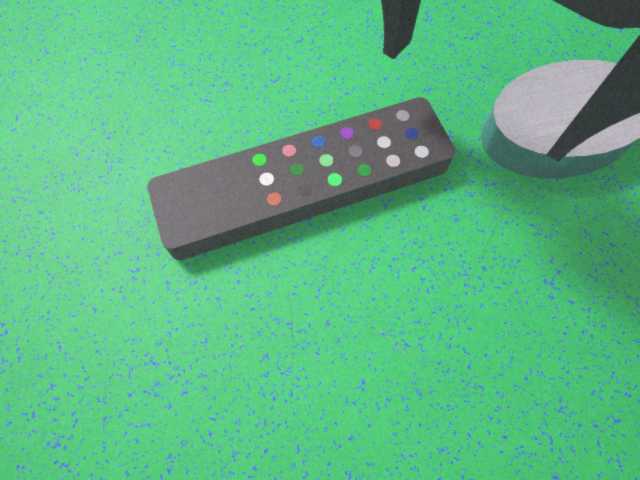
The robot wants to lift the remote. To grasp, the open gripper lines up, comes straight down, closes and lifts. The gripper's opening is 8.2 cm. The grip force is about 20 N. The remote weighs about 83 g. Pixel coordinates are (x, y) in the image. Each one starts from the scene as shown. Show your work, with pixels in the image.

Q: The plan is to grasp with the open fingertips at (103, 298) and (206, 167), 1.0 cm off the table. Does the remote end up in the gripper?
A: Way in: a finger hits the remote at (218, 159).
Answer: No.

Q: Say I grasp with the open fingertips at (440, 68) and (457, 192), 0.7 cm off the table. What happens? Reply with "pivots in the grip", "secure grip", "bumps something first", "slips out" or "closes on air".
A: Way in: clear.
The fingers overlap it by 1.0 cm from their tips.
They meet a corner or a slope.
That's too steep for friction to hold.
Answer: slips out

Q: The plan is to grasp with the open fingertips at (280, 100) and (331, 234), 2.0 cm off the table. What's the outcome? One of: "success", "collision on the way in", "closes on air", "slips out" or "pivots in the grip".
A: Way in: clear.
Between the pads: nothing. They close 0.3 cm short of it.
Answer: closes on air

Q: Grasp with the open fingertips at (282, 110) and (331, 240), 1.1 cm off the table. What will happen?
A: Way in: clear.
The fingers overlap it by 0.6 cm from their tips.
Width at the pads: 4.0 cm
Once gripped, the pads press on it head-on.
Weight: about 83 g
Center of mass: (304, 175), 0.0 cm horizontally from the middle of where it's gripped
The pads can hold that.
Answer: It's held firmly, and lifts cleanly.

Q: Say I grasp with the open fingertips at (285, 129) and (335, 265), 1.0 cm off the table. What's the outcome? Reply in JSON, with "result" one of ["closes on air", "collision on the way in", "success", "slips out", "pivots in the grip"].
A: Way in: clear.
The fingers overlap it by 0.7 cm from their tips.
Width at the pads: 4.0 cm
Once gripped, the pads press on it head-on.
Weight: about 83 g
Center of mass: (304, 175), 0.2 cm horizontally from the middle of where it's gripped
The pads can hold that.
Answer: {"result": "success"}
